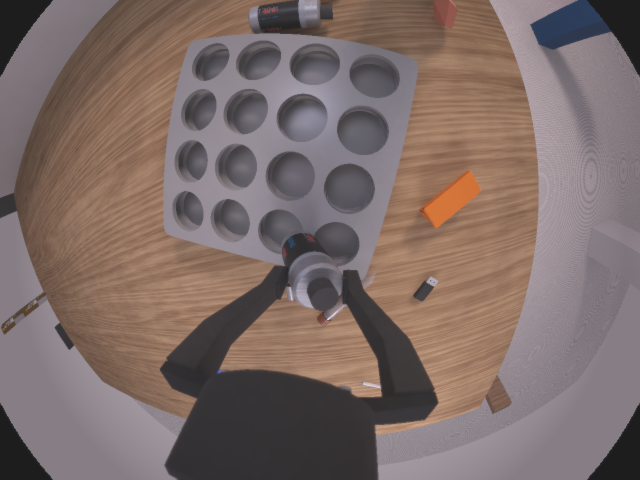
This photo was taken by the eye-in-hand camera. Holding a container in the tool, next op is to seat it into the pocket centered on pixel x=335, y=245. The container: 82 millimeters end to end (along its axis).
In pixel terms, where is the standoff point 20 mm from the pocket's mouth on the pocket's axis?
(335, 253)
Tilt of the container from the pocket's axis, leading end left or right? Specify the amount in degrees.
Left, 19.4°
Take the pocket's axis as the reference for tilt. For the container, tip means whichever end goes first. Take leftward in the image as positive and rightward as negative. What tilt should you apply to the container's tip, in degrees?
-19.4°
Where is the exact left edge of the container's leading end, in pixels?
(283, 245)
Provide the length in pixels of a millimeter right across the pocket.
1.1
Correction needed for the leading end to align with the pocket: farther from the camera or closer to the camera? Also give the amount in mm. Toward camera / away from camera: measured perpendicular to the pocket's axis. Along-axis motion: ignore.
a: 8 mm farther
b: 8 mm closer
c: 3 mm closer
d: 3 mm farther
b
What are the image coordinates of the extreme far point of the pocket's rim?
(330, 265)
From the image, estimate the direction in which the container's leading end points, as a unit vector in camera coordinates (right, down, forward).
[-0.26, -0.34, 0.90]
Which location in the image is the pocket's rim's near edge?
(341, 222)
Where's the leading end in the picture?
(299, 247)
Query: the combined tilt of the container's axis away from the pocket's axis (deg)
19.8°
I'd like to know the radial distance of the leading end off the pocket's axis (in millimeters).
33 mm
